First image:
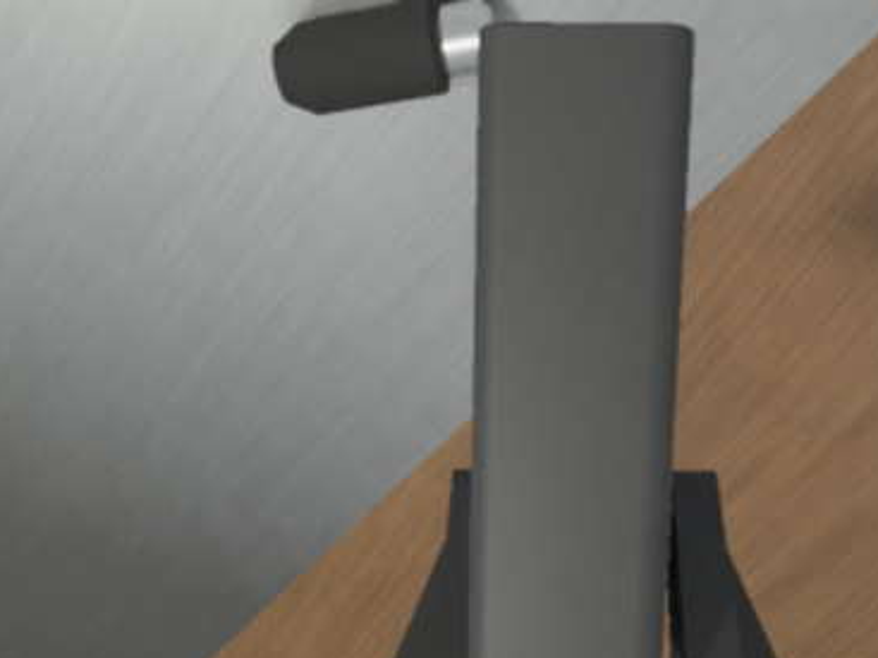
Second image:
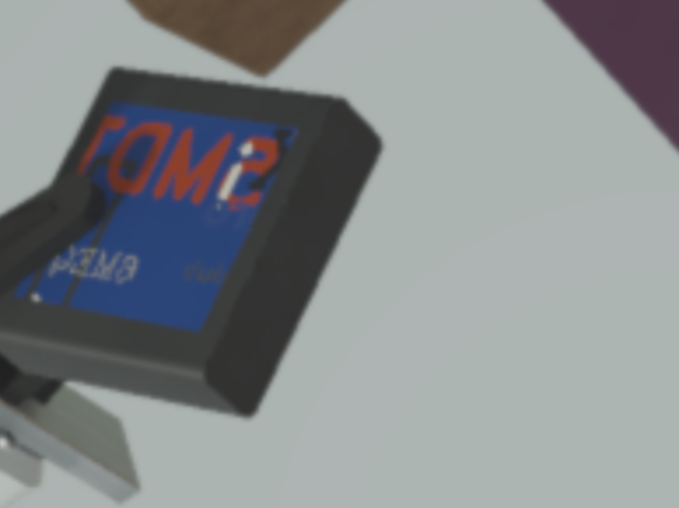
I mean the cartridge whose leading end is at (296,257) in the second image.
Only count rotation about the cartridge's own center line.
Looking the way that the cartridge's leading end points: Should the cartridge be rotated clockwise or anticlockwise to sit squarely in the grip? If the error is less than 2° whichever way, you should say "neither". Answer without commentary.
Clockwise

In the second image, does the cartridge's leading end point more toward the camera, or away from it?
Toward

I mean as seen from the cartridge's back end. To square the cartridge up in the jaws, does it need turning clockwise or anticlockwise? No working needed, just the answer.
Clockwise
